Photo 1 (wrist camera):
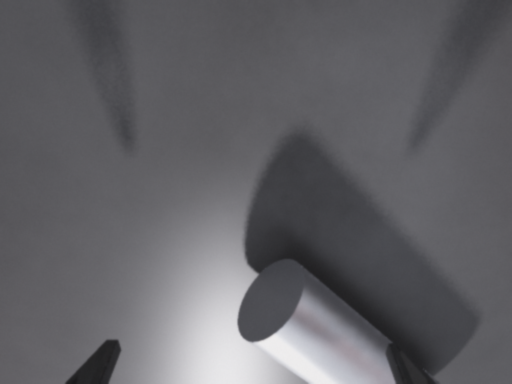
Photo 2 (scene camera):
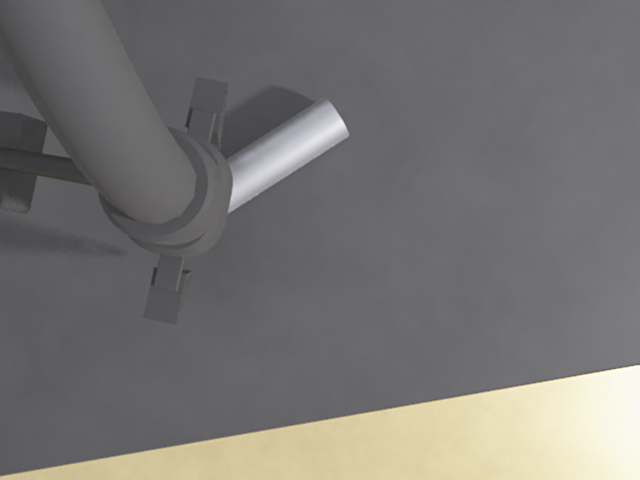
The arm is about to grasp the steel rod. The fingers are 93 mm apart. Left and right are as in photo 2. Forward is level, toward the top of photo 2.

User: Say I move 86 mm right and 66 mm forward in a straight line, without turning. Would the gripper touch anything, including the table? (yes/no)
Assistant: no
